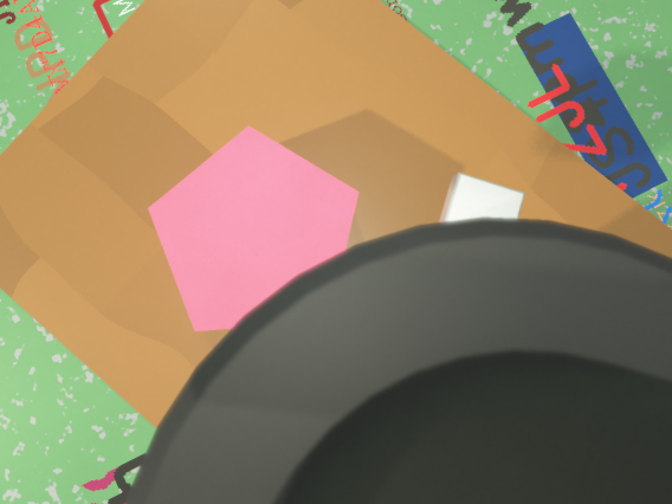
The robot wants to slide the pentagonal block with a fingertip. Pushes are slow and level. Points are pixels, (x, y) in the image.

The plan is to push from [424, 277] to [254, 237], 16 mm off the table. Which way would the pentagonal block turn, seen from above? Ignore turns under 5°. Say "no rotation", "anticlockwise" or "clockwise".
no rotation
